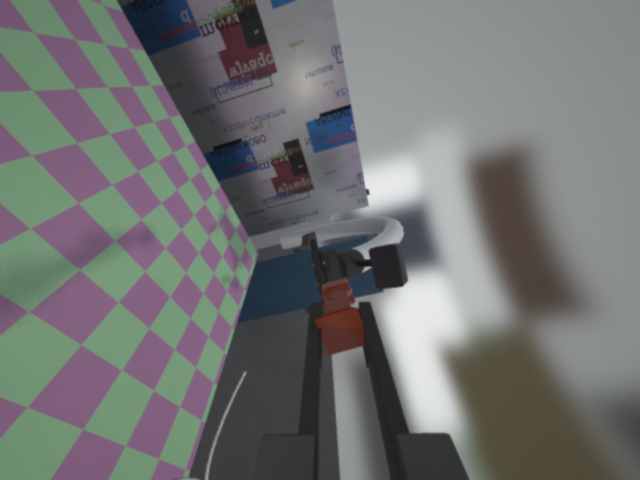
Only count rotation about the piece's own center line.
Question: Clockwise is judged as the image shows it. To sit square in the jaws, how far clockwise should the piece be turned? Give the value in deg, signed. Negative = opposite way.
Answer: 17

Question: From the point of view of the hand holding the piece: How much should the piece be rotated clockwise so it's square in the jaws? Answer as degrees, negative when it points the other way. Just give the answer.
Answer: 17

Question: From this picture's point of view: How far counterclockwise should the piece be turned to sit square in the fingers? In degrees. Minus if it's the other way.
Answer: -17

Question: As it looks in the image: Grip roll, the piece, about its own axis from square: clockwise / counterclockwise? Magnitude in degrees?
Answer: 17 degrees counterclockwise

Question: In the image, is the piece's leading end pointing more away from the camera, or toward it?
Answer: Away
